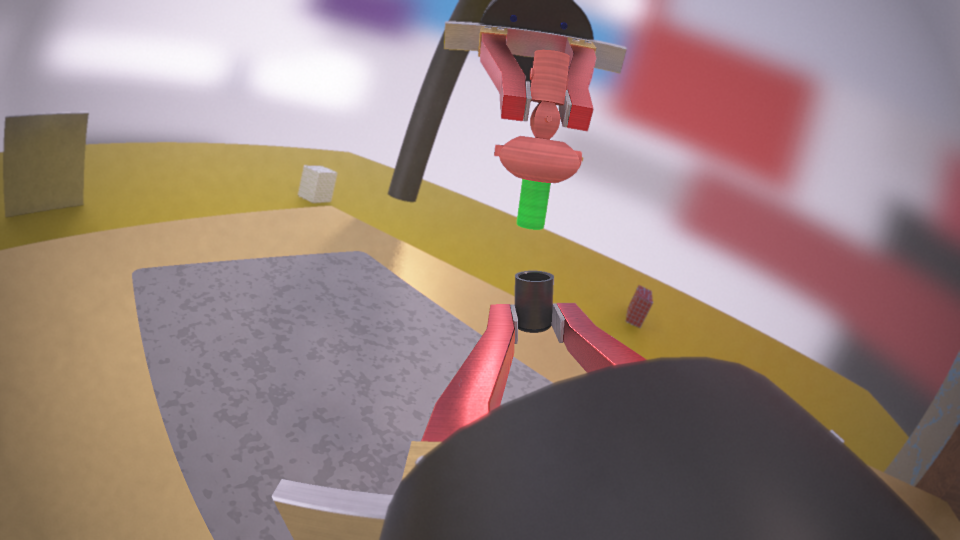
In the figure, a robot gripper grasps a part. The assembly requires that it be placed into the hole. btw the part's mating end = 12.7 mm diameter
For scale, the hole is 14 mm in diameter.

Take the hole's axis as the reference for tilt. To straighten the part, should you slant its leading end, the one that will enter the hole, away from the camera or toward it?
toward
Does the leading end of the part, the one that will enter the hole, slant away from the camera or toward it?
away
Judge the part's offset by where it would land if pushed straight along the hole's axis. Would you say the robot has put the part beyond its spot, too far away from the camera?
Yes
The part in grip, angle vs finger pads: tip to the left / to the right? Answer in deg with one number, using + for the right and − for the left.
0
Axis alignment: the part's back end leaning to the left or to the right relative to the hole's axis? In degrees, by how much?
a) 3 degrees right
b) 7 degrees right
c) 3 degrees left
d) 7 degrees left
b
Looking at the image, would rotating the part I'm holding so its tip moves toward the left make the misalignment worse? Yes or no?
Yes
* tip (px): (530, 226)
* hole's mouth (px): (534, 275)
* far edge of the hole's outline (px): (534, 271)
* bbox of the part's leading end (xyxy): [516, 222, 543, 229]
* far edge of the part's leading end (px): (530, 223)
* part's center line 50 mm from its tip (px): (545, 113)
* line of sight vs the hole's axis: 73 degrees
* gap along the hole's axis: 0.0221 m
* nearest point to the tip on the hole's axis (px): (535, 227)
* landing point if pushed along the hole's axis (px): (529, 273)
